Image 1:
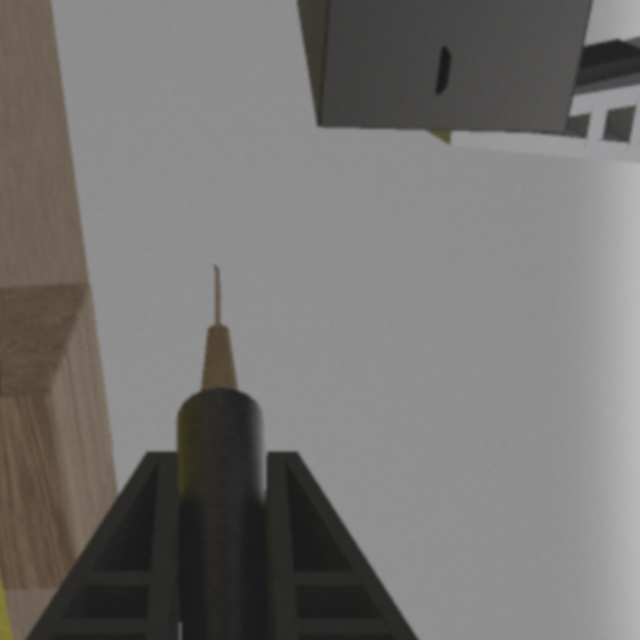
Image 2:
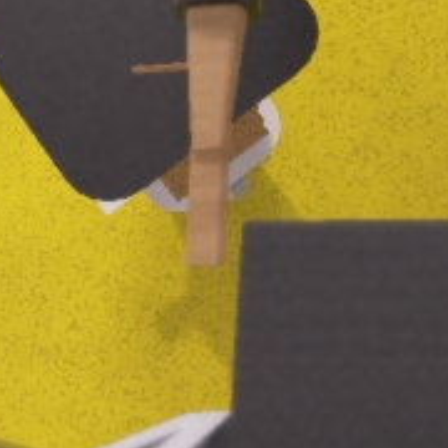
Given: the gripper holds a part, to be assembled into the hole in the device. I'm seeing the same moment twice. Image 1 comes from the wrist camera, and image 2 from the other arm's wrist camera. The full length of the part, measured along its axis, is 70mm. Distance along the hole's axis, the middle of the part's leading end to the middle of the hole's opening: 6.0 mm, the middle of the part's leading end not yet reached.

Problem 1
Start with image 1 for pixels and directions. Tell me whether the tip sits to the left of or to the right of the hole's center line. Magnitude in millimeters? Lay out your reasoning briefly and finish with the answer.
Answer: Tip at (217, 281), hole at (443, 71)
Gap along the axis ≈ 6.0 mm
Pushed straight in, it lands at (217, 258)
Its miss has a component of 253.6 px to the left
Scale that way ≈ 8.51 px/mm
Offset = 253.6 / 8.51 = 29.8 mm
Answer: Left, 29.8 mm

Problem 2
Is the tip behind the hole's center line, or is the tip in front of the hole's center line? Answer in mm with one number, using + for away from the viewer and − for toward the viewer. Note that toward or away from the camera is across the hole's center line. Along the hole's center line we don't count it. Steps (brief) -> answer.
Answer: Image 1: tip at (217, 281), hole at (443, 71)
Image 2: tip at (204, 265), hole at (360, 264)
Let g be the gap along the axis, d the offset away from image 1's camera, and s the offset to the right in image 1
s ≈ -29.8 mm
In image 1 it looks 9.1 mm out along the axis: 0.34 g + 0.9 d + 0.27 s = 9.1
In image 2 it looks -1.0 mm out along the axis: 0.97 g + 0.01 d + 0.24 s = -1.0
Solving: g = 6.2 mm, d = 16.7 mm
Answer: 16.7

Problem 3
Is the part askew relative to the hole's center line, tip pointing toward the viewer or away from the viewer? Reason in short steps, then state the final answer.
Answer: If it were straight, the part would be seen about 26° from end-on
It's seen about 29° from end-on
Its rear end leans 29 - 26 = 3° away from the viewer, so its tip points toward the viewer
Answer: Toward
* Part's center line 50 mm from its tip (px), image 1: (222, 552)
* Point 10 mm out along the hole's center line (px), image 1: (456, 101)
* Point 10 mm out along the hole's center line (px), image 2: (365, 160)
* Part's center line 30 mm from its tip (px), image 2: (216, 23)
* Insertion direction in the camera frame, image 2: [-0.02, 0.97, -0.23]
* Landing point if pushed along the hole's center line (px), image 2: (200, 317)

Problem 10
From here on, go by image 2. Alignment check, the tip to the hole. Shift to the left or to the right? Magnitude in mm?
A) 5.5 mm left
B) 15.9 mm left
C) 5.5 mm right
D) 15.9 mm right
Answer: D

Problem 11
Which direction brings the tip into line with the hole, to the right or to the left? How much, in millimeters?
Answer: Right, 15.9 mm
